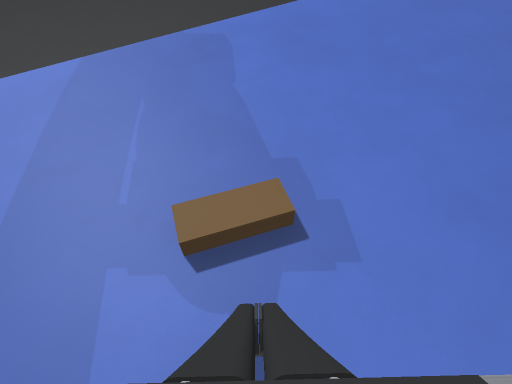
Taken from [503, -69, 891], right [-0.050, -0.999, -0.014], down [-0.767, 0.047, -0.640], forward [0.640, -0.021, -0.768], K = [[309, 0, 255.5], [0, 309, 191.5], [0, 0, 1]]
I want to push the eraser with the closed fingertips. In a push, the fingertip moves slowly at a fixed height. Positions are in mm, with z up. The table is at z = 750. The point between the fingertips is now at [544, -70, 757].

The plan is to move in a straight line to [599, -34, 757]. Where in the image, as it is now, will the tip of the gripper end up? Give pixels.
[184, 217]

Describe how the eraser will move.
It slides, and turns clockwise by about 35° (seen from above).
